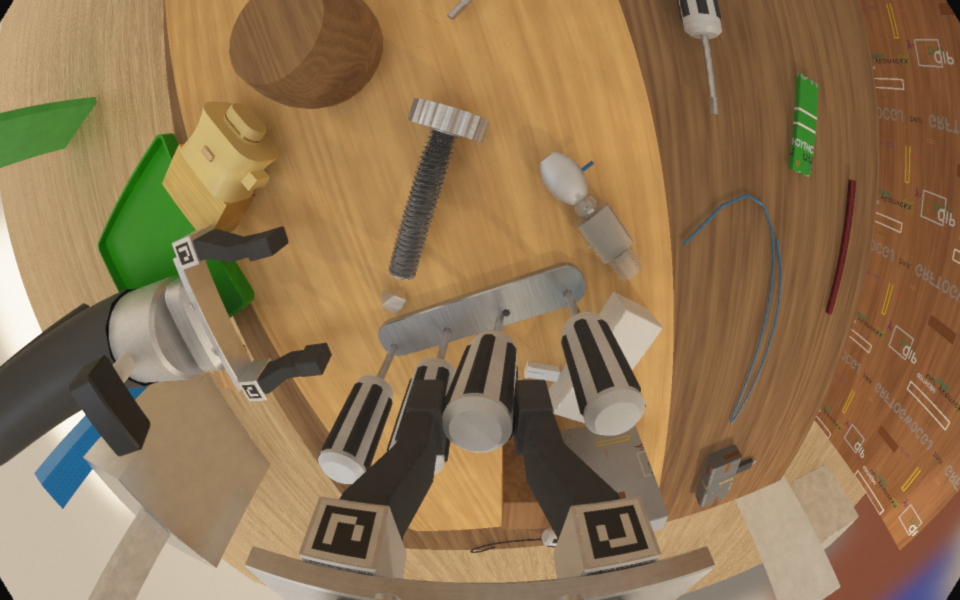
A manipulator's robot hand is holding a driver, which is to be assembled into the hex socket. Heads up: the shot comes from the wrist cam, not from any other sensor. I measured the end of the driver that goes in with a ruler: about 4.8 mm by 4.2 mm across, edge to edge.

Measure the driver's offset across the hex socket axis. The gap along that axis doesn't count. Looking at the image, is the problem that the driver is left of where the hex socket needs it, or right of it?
It's left of it.
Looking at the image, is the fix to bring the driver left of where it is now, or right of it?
The fix is to bring it right.
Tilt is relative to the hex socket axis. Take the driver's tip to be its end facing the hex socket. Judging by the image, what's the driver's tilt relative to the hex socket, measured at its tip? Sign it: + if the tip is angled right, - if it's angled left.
4°
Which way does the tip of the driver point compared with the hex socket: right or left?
Right
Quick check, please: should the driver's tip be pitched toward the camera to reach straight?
Yes
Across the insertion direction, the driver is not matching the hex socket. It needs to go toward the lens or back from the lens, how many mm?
Toward the lens, 1.0 mm.
